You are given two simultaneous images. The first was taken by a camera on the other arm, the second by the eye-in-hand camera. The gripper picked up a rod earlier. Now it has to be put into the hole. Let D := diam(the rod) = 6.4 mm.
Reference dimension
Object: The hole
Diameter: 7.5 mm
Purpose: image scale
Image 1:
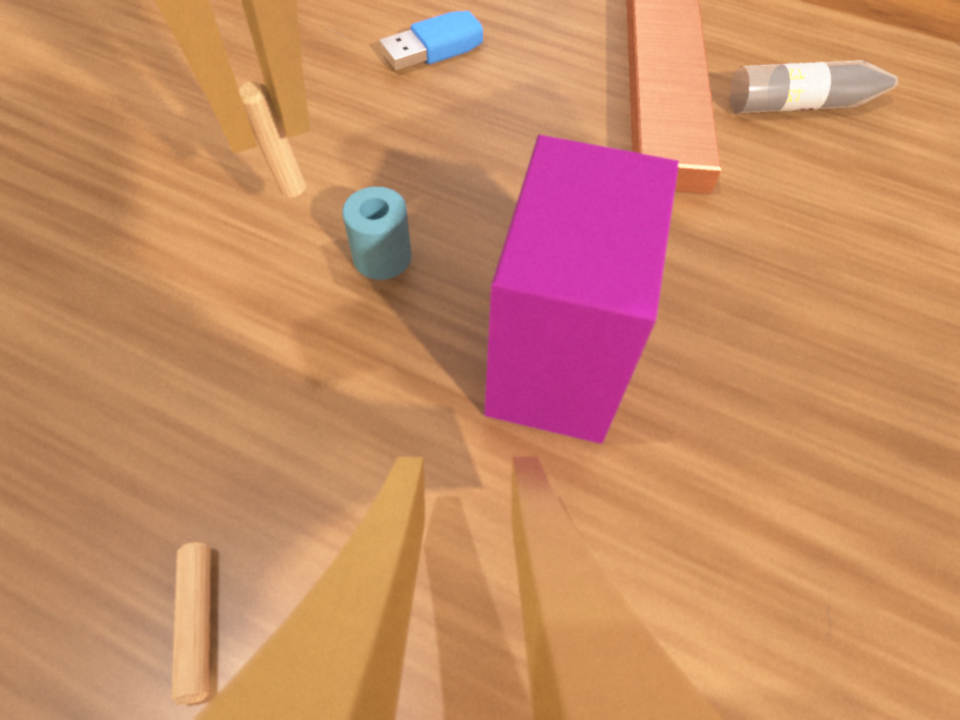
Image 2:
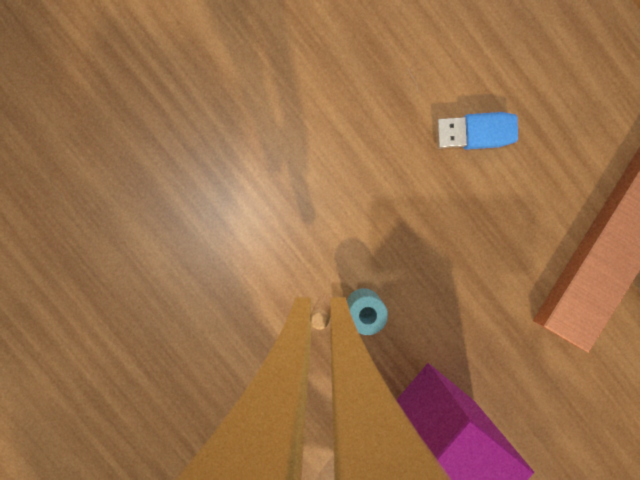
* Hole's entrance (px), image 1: [374, 208]
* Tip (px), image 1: [293, 189]
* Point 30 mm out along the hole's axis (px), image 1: [357, 109]
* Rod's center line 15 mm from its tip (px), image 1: [273, 143]
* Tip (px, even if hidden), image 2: [326, 300]
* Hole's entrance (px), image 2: [368, 315]
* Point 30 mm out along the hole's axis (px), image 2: [378, 337]
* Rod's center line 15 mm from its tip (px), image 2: [323, 309]
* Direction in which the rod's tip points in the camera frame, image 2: [0.08, -0.06, 1.00]
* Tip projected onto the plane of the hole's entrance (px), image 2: [326, 297]
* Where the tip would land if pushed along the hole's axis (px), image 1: [299, 208]

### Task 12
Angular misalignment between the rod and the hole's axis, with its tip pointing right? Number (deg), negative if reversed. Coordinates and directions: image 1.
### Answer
5

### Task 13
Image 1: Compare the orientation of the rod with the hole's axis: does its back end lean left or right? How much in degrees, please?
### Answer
5 deg left

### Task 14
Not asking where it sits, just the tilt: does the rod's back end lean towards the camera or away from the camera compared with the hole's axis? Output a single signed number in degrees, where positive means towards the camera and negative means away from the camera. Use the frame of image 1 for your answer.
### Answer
2

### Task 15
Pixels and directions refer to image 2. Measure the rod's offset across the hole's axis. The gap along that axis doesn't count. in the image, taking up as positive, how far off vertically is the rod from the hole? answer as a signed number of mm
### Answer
+8 mm

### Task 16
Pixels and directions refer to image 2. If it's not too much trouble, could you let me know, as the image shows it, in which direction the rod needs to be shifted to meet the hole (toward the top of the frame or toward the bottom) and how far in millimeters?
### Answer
Toward the bottom of the frame, 8 mm
